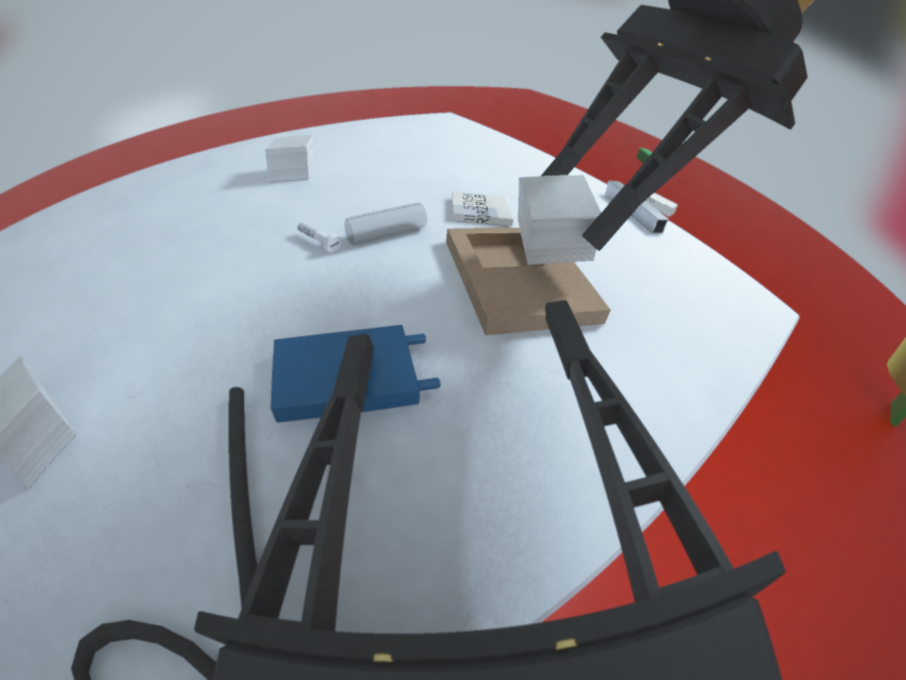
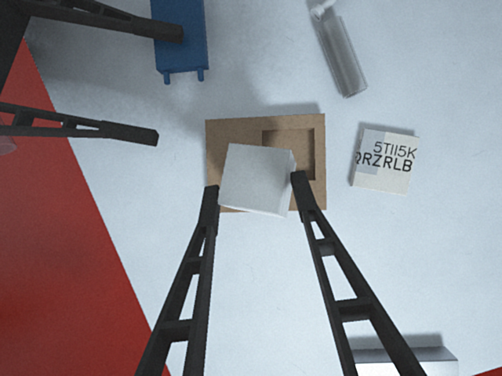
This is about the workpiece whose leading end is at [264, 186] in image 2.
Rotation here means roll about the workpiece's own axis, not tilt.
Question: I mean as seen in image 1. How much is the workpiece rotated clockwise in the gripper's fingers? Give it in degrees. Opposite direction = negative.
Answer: 20

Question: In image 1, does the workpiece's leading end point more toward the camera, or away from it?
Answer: Away
